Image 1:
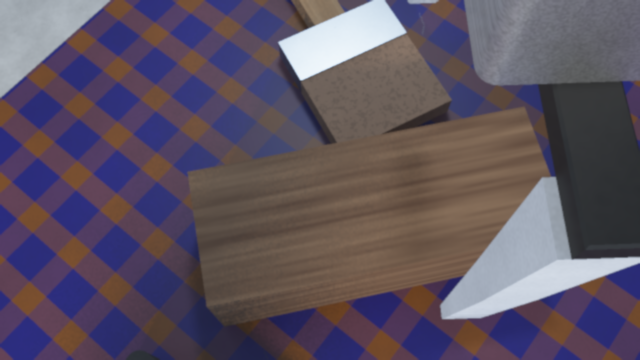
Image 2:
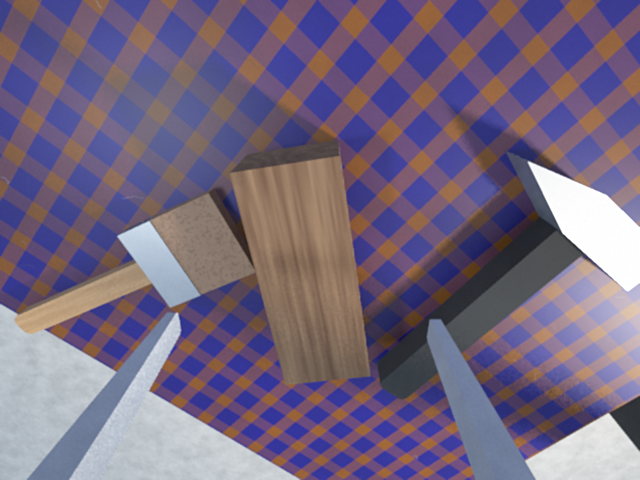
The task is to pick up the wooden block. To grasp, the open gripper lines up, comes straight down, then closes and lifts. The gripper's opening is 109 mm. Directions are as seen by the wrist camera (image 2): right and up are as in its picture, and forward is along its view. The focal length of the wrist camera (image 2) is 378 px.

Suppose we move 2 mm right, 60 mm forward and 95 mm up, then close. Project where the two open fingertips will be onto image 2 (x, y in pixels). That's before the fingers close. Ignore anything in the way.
(219, 140) and (402, 143)

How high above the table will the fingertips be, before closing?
10 mm

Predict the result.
It slips out as the fingers close.

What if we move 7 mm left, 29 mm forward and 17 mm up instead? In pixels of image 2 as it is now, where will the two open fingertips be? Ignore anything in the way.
(186, 275) and (398, 280)

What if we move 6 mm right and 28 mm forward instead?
(210, 309) and (423, 315)
